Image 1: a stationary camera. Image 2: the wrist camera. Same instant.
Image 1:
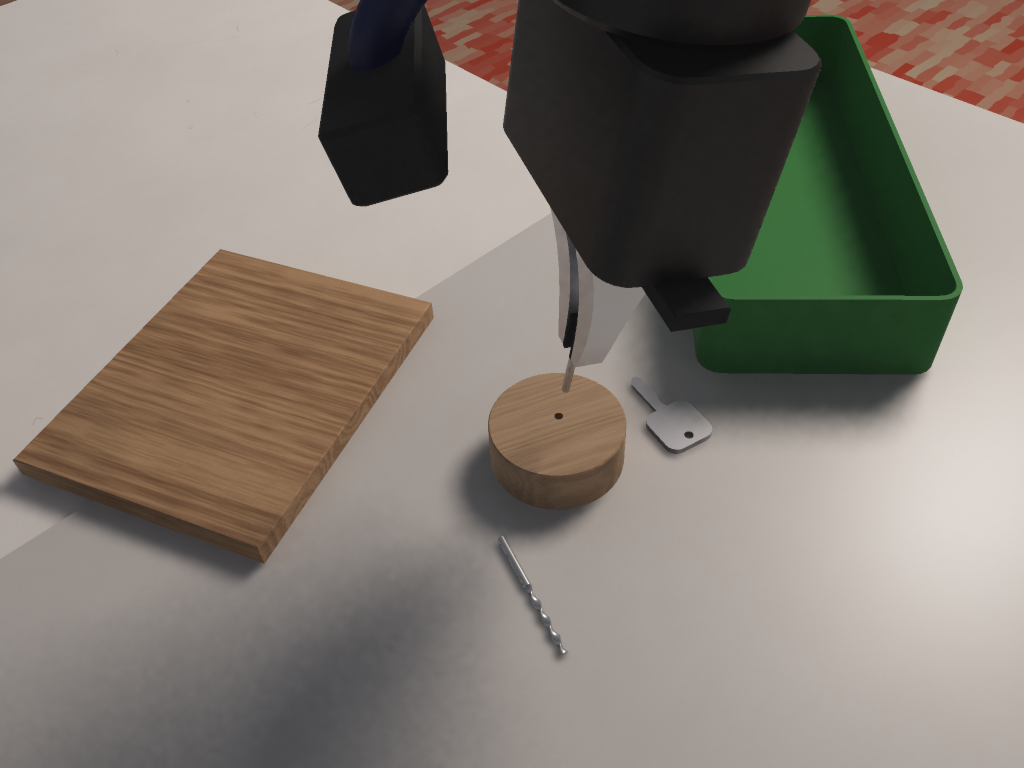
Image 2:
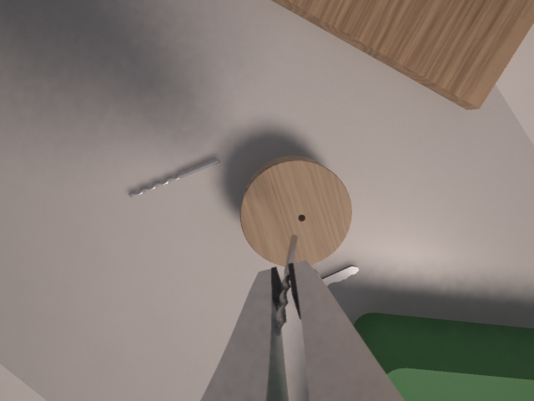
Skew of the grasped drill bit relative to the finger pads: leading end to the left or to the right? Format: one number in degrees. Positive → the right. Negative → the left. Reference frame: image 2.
8.9
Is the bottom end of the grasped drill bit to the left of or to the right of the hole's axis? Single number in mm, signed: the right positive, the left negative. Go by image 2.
-6.1
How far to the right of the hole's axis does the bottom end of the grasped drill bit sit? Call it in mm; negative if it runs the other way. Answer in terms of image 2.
-6.1
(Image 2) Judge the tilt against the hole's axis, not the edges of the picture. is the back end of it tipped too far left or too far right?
left
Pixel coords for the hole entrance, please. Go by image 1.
(558, 416)
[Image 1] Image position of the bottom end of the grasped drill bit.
(565, 389)
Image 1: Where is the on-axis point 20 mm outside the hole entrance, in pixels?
(558, 382)
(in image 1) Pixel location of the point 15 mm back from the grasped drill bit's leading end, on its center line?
(570, 367)
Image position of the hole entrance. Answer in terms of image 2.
(301, 218)
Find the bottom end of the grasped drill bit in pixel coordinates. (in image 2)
(294, 237)
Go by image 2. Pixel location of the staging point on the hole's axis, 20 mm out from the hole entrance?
(307, 231)
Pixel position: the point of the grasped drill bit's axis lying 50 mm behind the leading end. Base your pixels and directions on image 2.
(279, 320)
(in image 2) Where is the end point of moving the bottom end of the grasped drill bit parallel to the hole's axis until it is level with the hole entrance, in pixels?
(290, 222)
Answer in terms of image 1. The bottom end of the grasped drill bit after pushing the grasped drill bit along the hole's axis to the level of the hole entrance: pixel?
(565, 426)
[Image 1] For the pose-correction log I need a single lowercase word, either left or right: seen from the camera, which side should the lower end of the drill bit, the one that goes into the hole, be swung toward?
right
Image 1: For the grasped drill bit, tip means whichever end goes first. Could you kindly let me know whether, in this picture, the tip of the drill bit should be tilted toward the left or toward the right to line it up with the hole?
The tip should be tilted toward the right.
